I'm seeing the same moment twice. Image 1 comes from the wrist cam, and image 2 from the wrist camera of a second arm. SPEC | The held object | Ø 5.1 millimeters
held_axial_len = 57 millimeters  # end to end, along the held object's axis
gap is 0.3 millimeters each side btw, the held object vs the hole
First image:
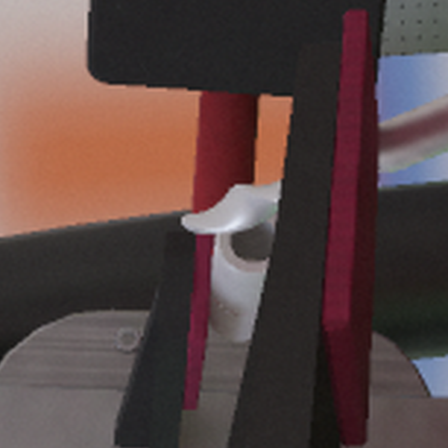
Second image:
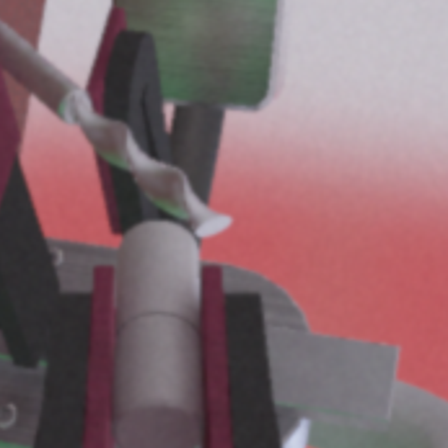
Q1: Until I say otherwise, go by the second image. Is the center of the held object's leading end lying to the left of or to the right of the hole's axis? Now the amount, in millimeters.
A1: 6.5 mm right
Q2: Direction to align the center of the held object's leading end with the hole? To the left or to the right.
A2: Left
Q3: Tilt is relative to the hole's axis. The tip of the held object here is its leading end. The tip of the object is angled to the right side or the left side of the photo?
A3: It is angled to the right side.
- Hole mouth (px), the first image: [254, 239]
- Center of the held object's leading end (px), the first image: [199, 224]
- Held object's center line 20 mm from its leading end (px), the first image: [311, 178]
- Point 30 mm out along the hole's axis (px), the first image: [275, 136]
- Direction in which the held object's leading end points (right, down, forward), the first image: [-0.72, 0.31, 0.63]
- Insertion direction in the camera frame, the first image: [-0.22, 0.44, 0.87]
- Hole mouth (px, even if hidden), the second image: [157, 250]
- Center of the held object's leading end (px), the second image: [213, 226]
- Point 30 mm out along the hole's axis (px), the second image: [157, 105]
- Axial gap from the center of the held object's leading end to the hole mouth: 4.4 mm
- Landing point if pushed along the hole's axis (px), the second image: [215, 250]
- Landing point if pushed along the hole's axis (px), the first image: [198, 237]
